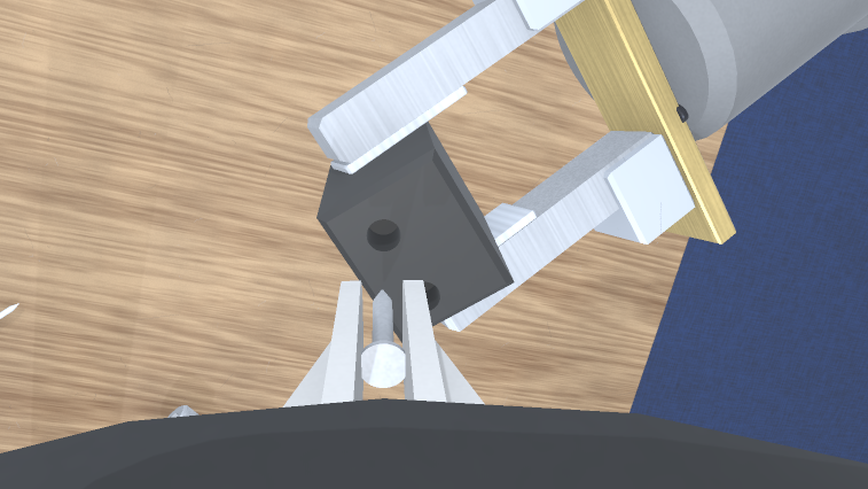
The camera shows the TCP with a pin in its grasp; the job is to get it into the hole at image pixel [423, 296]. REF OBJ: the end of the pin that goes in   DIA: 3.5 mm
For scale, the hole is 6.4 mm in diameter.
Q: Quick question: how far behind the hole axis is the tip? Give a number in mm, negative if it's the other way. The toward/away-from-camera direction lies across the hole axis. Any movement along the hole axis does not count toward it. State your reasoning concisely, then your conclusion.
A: Tip at [382, 290], hole at [423, 296]
Gap along the axis ≈ 1.3 mm
Pushed straight in, it lands at [382, 287]
Its miss has a component of 12.3 px toward the viewer
Scale that way ≈ 4.76 px/mm
Offset = 12.3 / 4.76 = 2.6 mm
So: -2.6

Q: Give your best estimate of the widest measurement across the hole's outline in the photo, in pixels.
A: 33

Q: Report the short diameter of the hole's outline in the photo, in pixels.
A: 30

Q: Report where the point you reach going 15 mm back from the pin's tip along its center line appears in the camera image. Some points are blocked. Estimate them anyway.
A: [382, 329]

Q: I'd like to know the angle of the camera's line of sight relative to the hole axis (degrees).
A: 26

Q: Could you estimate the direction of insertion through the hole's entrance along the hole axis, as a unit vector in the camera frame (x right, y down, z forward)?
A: [-0.01, -0.34, 0.94]

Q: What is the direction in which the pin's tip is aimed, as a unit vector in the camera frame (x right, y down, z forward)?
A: [-0.01, -0.34, 0.94]

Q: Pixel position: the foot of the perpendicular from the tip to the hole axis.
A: [424, 300]
